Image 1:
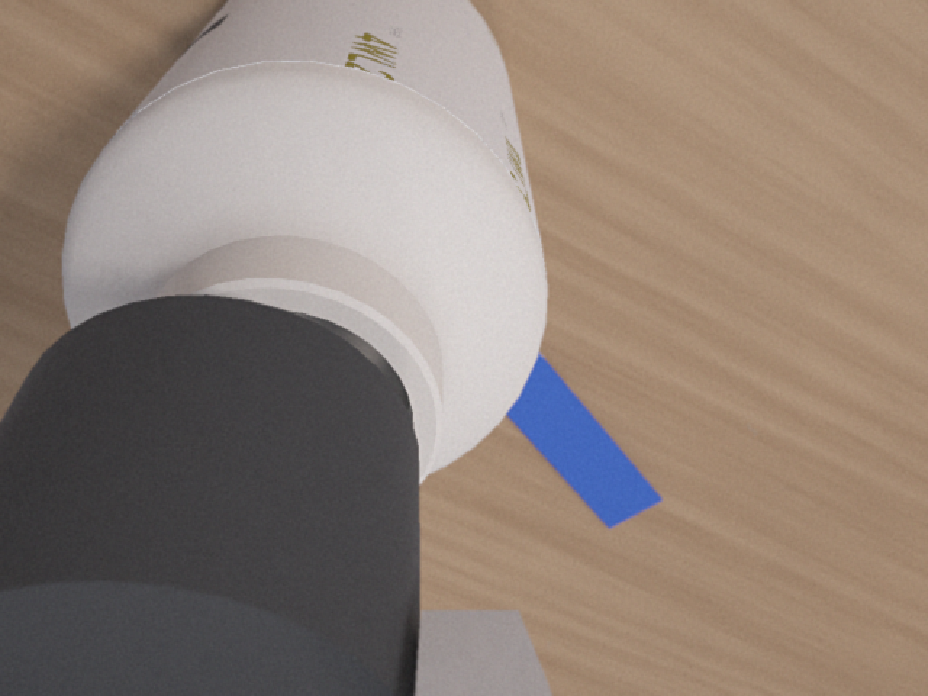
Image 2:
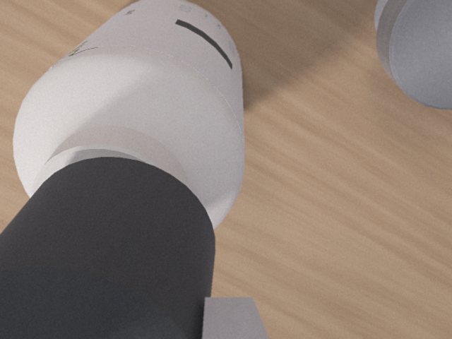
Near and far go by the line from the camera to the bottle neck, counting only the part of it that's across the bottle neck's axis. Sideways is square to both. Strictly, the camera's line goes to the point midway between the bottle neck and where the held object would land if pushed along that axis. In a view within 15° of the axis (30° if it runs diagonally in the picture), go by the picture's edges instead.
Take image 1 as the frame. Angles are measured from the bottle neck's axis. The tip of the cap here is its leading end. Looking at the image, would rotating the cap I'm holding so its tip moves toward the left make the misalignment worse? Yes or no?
Yes
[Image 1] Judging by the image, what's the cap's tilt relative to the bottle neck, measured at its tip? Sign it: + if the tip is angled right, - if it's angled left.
-2°
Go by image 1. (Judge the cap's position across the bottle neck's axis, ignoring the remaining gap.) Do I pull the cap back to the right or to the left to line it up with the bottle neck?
right
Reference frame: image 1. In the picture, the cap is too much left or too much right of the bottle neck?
Too much left
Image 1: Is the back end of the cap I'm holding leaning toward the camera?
No.
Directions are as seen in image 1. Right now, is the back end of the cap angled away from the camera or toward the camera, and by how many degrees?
Away from the camera, 2 degrees
